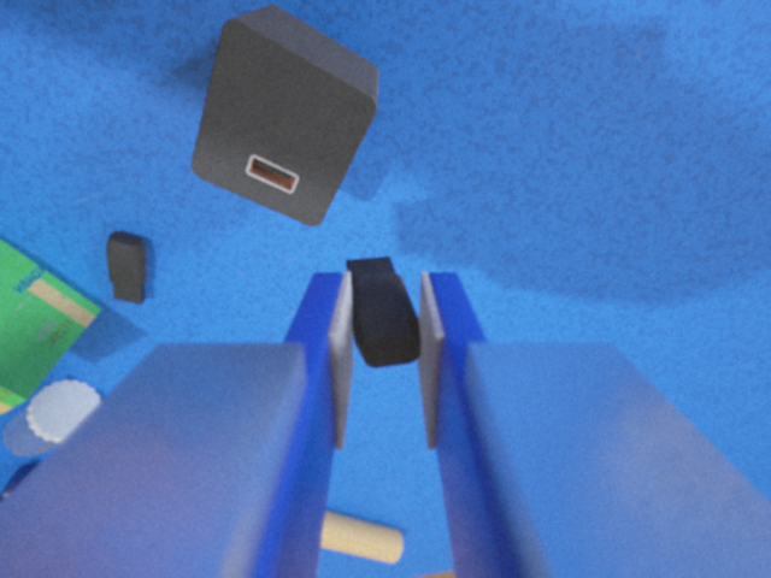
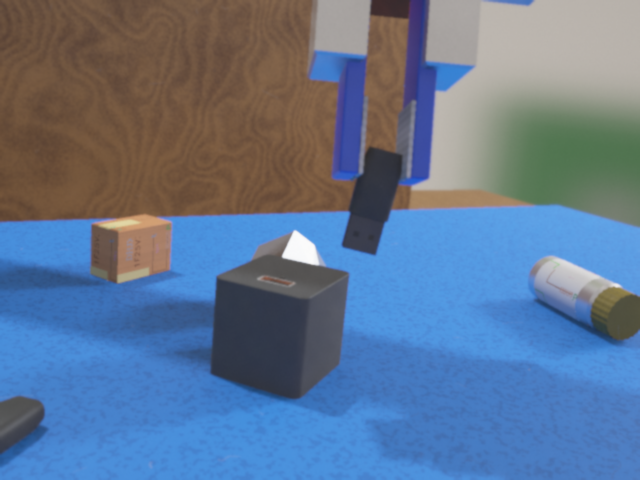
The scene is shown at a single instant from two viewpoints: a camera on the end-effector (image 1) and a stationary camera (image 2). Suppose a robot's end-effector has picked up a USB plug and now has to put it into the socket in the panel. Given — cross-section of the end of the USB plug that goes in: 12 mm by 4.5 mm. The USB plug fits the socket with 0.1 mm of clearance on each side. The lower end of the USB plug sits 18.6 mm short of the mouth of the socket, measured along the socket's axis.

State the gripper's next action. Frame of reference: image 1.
Tilt the USB plug's tail end 7° left and 9° farther from the camera, pivoting on its tip. Roll it 28° clockwise, as seen from its tail end. Shift the USB plug 30.8 mm left and 8.2 mm closer to the camera. Then slide it straight in.

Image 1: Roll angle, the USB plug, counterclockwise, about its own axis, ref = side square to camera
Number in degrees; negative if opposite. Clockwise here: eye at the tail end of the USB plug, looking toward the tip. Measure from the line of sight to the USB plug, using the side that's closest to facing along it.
-12
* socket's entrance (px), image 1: (272, 174)
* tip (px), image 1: (368, 264)
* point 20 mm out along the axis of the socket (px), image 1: (254, 209)
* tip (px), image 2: (358, 250)
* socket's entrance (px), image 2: (276, 281)
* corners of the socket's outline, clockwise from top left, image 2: (258, 279), (264, 276), (293, 283), (288, 286)
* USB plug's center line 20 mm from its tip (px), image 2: (373, 194)
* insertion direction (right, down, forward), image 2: [-0.09, 0.97, 0.24]
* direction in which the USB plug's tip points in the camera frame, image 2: [-0.26, 0.96, 0.12]
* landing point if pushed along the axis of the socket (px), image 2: (352, 301)
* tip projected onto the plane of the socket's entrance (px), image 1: (370, 228)

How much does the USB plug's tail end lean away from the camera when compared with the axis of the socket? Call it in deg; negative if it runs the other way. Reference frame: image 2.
7

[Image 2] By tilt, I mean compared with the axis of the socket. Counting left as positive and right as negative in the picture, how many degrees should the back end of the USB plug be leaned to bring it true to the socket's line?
9°
